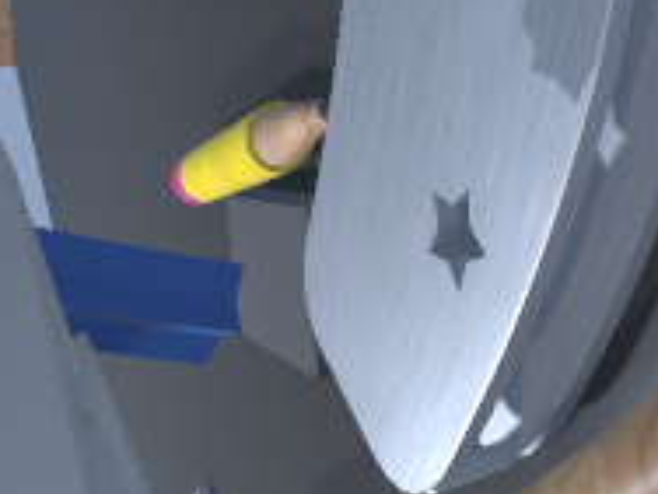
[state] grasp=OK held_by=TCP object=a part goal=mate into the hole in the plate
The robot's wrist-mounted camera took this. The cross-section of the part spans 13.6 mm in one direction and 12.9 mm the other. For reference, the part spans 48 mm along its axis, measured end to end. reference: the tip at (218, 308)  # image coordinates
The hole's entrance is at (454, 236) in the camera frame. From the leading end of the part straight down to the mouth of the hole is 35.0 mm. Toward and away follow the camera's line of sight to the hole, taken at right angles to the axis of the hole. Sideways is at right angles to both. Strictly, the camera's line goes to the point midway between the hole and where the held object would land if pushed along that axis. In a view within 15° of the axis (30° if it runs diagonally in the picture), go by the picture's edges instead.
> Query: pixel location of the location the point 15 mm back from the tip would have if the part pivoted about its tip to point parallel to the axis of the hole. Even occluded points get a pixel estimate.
(95, 326)
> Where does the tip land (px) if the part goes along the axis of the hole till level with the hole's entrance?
(464, 252)
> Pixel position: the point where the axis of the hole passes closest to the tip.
(212, 289)
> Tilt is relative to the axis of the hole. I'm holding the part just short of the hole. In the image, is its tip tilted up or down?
Down
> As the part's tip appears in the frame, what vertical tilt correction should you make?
Tip tilted up
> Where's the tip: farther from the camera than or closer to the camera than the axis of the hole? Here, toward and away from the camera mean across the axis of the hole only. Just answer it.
closer
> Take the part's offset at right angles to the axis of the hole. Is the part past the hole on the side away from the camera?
No
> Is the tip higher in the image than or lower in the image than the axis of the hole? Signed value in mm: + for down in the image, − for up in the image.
3
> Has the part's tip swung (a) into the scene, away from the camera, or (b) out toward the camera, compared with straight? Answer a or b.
a
